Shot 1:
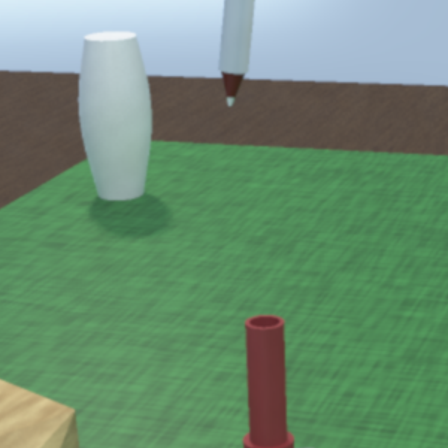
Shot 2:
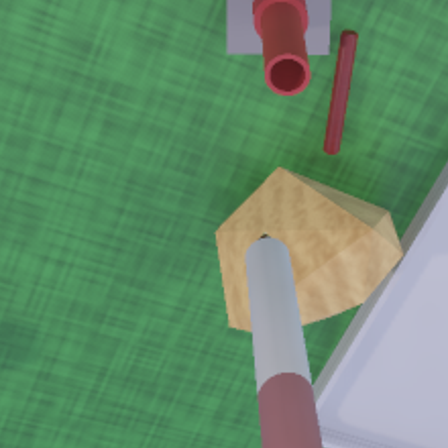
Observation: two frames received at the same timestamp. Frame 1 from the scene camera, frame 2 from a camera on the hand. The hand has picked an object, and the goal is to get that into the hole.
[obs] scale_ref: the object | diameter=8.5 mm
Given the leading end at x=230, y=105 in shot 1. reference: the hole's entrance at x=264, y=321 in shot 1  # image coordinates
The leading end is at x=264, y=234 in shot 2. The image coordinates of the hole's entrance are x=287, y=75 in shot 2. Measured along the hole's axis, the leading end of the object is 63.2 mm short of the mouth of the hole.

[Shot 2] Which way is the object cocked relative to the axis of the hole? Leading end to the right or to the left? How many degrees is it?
2.1 degrees left

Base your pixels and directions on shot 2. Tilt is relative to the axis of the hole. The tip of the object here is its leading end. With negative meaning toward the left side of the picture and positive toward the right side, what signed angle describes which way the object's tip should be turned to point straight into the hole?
+2.1°

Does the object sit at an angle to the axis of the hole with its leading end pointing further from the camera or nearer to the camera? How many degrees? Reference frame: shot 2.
7.1 degrees further

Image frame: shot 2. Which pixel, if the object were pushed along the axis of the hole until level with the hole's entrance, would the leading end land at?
x=257, y=101

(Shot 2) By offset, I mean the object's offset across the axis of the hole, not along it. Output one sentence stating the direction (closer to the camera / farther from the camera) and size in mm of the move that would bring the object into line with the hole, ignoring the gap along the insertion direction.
Move it 6.8 mm closer to the camera.

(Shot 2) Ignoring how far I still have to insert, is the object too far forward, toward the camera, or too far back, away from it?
It's too far back.

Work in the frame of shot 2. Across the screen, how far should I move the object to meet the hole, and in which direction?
8.2 mm to the right

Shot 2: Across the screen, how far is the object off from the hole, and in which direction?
8.2 mm to the left

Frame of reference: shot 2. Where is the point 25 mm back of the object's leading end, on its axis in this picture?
x=272, y=293

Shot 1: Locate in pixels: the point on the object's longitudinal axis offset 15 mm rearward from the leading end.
x=234, y=53

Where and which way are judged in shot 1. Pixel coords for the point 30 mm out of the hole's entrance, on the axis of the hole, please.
x=261, y=224

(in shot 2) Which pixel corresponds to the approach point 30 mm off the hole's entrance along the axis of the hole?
x=293, y=128

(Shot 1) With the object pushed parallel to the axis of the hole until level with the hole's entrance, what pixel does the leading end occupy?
x=238, y=314

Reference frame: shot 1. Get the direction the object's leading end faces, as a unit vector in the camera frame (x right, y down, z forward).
[-0.09, 0.92, 0.37]

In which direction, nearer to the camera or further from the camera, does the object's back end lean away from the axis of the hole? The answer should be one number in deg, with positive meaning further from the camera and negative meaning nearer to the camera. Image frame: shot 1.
-1.2

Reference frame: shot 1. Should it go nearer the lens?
Yes
